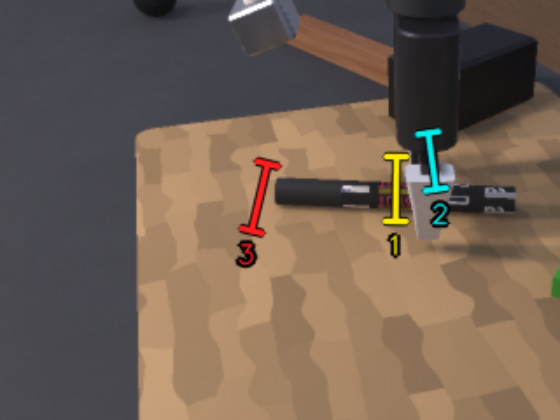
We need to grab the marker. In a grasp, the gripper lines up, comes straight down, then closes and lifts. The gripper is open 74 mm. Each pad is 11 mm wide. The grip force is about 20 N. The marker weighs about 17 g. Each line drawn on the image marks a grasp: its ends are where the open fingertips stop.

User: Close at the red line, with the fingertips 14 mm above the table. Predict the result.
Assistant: The fingers miss it, and close on air.
